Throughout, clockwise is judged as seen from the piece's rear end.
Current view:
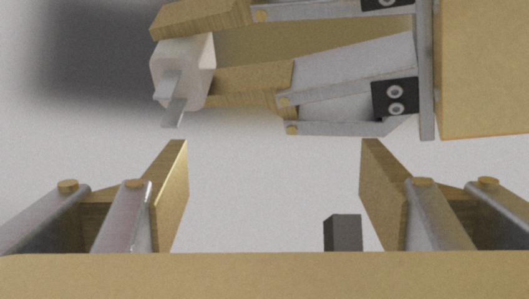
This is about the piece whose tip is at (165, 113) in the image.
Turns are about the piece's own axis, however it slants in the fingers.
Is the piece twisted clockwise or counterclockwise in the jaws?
counterclockwise

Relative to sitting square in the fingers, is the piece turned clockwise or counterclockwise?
counterclockwise
